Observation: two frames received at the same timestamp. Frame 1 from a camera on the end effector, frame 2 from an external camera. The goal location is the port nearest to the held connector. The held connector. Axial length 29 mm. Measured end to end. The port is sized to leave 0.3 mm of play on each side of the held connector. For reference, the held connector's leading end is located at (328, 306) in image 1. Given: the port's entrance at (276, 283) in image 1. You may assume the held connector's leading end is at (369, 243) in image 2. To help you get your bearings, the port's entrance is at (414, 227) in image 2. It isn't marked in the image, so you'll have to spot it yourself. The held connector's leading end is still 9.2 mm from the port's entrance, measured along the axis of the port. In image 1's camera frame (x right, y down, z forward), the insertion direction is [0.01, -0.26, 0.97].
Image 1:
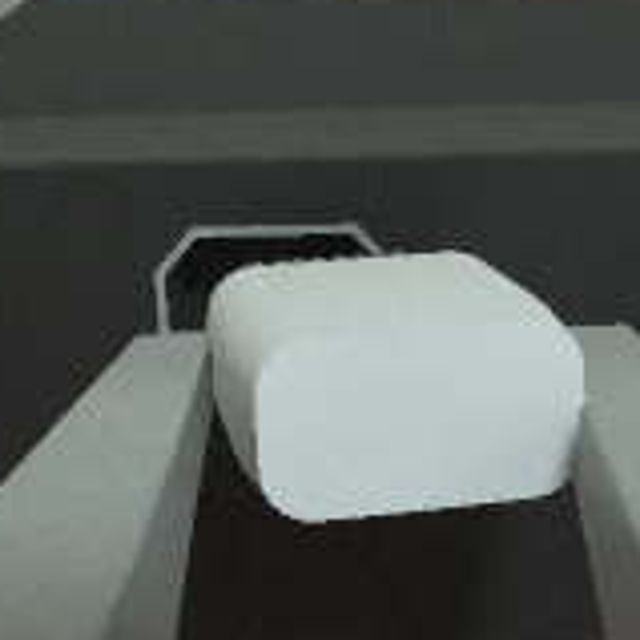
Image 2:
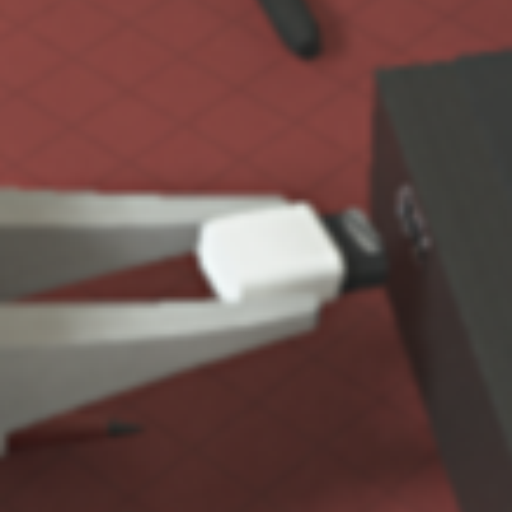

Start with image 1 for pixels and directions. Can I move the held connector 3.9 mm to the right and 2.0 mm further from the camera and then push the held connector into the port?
Not yet. That move goes the wrong way. Tilt the held connector's tail end 10.0° to the left and 9.7° further from the camera, pivoting on its tip. Move the held connector 3.9 mm to the left and 2.0 mm further from the camera. Then guide it straight in.
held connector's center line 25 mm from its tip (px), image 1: (407, 400)
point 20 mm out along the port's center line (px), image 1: (258, 389)
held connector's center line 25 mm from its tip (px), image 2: (241, 264)
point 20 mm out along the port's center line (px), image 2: (305, 241)
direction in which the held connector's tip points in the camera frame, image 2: [0.92, -0.14, 0.37]
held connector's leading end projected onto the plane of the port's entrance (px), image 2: (419, 237)
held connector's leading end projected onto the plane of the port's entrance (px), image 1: (331, 264)

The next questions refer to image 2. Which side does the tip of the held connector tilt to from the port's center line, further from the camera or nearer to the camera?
further

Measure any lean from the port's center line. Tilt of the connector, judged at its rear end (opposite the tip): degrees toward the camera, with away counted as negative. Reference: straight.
13.8°

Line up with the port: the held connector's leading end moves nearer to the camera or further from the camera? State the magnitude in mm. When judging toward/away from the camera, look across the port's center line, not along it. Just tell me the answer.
further, 4.0 mm

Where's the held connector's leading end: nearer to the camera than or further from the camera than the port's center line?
nearer
